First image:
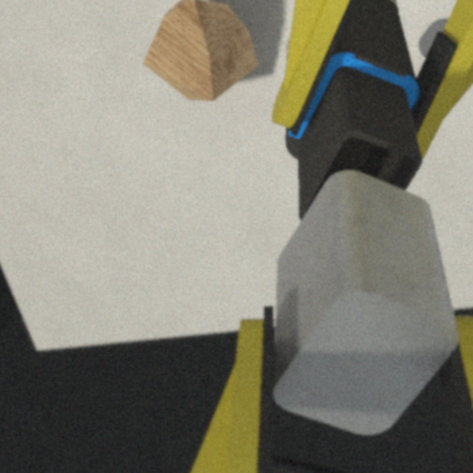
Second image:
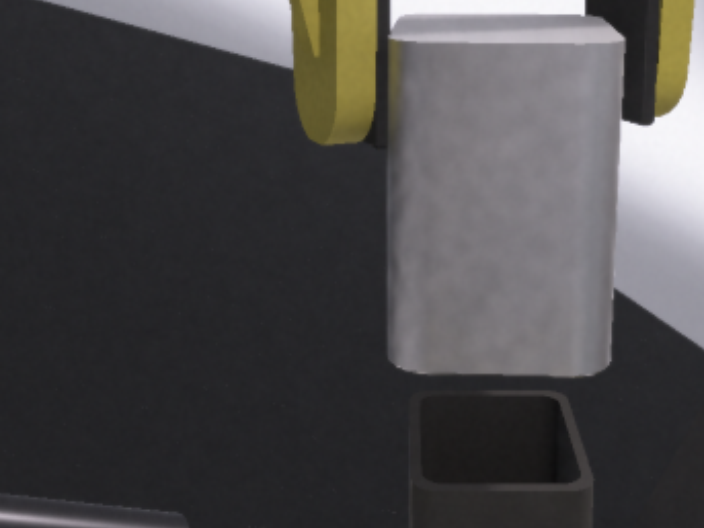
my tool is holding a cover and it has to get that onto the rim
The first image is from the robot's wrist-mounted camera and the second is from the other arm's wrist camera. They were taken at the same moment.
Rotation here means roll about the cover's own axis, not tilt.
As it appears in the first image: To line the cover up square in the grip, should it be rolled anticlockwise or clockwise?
anticlockwise
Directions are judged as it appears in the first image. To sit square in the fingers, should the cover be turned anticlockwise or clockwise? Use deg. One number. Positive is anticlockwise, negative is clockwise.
27
